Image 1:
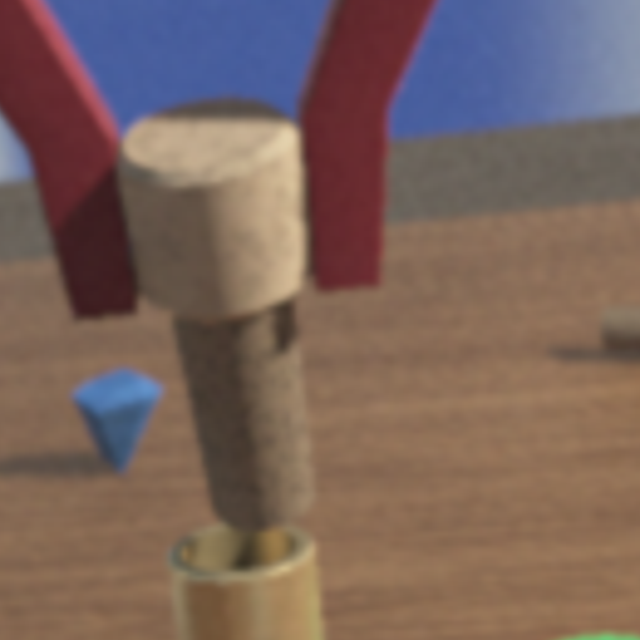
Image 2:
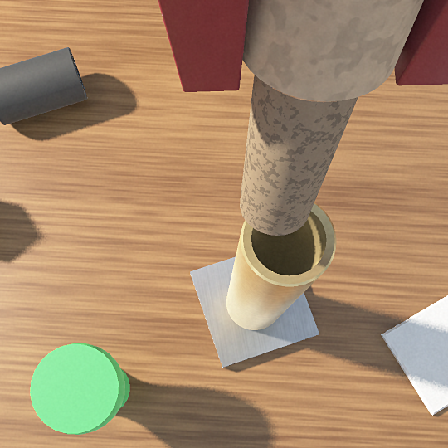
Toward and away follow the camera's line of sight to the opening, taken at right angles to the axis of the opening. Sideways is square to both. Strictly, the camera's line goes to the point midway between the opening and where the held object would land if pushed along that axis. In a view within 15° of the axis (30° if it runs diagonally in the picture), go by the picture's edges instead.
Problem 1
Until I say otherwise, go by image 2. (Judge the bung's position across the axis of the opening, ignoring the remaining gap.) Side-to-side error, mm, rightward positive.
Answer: -4.4 mm

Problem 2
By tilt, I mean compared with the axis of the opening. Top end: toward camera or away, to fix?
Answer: toward

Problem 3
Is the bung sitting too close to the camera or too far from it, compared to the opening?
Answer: Too far

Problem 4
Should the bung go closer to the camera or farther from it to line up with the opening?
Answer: Closer
